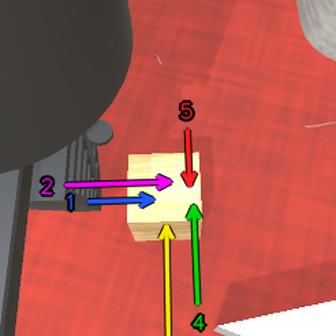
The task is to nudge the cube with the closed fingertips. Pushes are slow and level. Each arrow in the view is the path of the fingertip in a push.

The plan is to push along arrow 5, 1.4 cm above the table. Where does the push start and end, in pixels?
From (187, 130) to (189, 184)

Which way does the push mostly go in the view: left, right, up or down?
down

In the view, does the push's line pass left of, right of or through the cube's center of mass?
Right of it

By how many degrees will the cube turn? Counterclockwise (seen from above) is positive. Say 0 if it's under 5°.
-19
